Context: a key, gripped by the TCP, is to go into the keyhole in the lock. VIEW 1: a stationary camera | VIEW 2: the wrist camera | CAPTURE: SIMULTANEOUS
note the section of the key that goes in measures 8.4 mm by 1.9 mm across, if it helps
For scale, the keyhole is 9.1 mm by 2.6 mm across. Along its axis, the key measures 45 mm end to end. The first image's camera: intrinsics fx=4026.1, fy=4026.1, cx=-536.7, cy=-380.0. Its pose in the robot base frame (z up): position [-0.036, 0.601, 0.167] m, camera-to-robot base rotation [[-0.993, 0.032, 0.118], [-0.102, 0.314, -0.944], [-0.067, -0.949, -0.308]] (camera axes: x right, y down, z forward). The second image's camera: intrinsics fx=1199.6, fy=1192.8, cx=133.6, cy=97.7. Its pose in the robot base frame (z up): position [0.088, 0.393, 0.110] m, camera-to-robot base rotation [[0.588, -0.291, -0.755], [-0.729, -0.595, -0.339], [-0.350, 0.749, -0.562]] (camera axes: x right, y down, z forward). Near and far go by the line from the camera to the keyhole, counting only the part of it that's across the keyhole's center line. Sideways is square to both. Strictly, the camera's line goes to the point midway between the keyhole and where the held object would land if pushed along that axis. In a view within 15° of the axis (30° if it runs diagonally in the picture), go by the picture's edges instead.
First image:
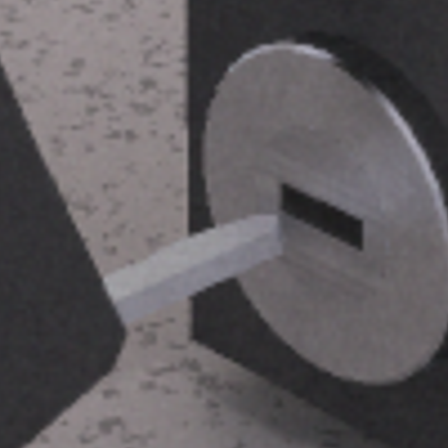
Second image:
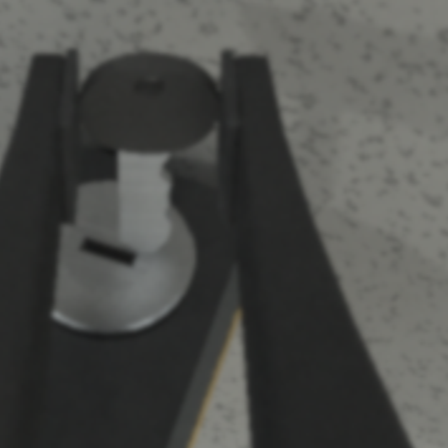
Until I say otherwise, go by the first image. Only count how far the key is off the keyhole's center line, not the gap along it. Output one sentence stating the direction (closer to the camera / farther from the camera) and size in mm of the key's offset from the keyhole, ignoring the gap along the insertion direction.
The key is 6 mm farther from the camera.
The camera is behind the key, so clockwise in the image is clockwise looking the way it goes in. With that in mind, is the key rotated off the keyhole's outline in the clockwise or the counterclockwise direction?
It's rotated off in the counterclockwise direction.
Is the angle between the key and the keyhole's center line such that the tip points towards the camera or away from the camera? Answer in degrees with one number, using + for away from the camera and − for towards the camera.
0
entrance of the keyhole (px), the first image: x=321, y=215
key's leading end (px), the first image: x=270, y=227
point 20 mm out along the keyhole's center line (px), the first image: x=123, y=294
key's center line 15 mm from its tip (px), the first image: x=127, y=291
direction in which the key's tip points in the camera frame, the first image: [0.83, -0.25, 0.50]
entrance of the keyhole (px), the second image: x=108, y=251
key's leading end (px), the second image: x=147, y=246
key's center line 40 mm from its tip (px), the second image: x=149, y=86
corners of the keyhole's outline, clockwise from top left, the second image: x=84, y=236, x=138, y=254, x=132, y=267, x=78, y=249
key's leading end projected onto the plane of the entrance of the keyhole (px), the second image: x=147, y=246
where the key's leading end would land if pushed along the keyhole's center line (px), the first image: x=272, y=226
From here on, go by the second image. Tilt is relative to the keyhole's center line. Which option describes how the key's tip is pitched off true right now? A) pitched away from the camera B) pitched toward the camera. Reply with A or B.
B
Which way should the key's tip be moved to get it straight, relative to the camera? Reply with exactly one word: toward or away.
away
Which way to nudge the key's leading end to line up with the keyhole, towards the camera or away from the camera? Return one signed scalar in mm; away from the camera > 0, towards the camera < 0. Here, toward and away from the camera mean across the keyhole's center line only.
-1
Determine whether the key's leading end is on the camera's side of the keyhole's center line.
no
